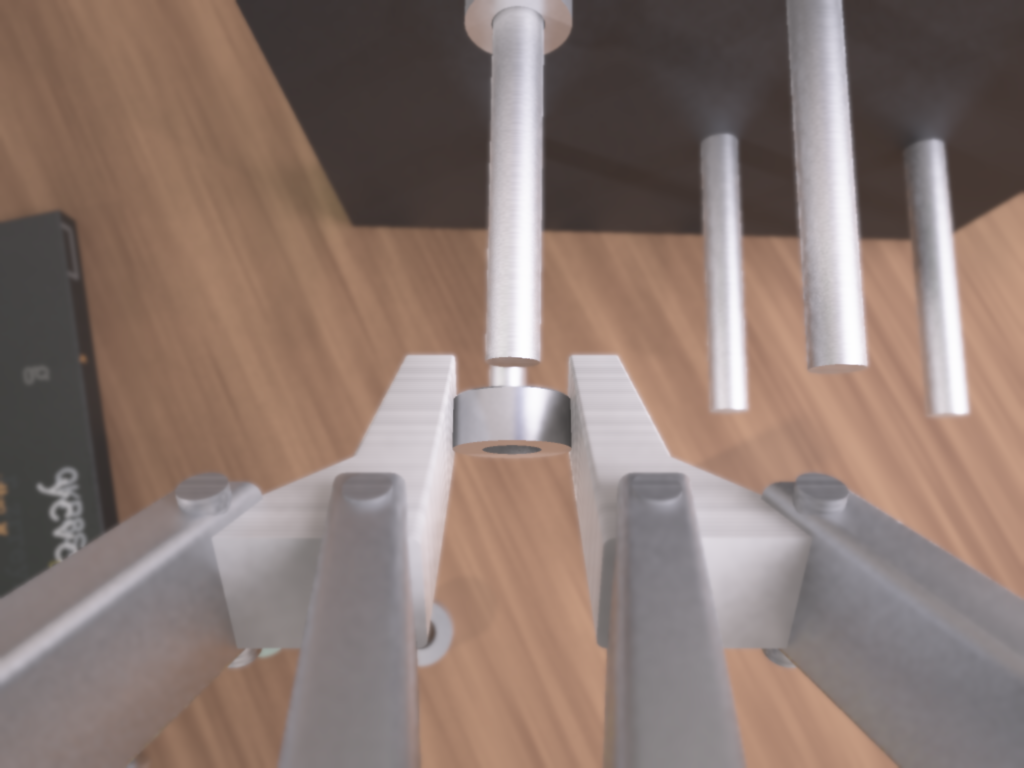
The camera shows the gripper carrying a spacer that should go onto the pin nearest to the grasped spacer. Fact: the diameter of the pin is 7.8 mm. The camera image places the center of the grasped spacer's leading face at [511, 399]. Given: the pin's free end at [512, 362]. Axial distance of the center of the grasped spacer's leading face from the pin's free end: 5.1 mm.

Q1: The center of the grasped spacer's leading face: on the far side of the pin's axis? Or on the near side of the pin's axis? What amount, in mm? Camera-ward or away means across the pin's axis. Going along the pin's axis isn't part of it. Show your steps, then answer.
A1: Leading end at [511, 399], pin at [512, 362]
Gap along the axis ≈ 5.1 mm
Pushed straight on, it lands at [512, 363]
Its miss has a component of 1.0 px to the far side
Scale that way ≈ 1.4 px/mm
Offset = 1.0 / 1.4 = 0.7 mm
Answer: 0.7 mm to the far side
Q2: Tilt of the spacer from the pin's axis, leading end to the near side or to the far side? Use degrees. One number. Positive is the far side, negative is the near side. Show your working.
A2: If it were straight, the spacer would be seen about 82° from end-on
It's seen about 77° from end-on
Its tail end leans 82 - 77 = 5° to the near side, so its leading end points to the far side
Answer: 5
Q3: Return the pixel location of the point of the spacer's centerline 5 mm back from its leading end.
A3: [511, 434]
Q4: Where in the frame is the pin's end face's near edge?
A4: [512, 356]
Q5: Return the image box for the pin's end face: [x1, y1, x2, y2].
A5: [485, 356, 540, 367]
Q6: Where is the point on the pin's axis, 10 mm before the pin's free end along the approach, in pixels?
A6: [511, 433]
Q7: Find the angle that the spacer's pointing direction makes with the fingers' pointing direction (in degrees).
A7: 50
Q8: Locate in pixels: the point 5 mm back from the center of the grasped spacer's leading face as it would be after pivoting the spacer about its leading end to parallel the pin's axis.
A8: [511, 434]
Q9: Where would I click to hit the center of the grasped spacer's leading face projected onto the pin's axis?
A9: [512, 398]
